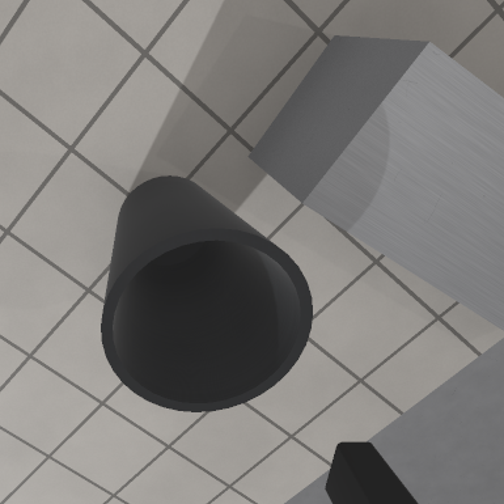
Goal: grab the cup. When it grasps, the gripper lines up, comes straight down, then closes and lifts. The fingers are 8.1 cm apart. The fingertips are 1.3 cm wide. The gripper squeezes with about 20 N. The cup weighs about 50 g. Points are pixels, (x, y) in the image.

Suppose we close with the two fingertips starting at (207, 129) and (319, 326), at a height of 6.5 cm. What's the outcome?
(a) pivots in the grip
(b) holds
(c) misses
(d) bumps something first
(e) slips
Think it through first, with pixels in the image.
Way in: clear.
The fingers overlap it by 2.8 cm from their tips.
They meet a corner or a slope.
That's too steep for friction to hold.
Answer: e
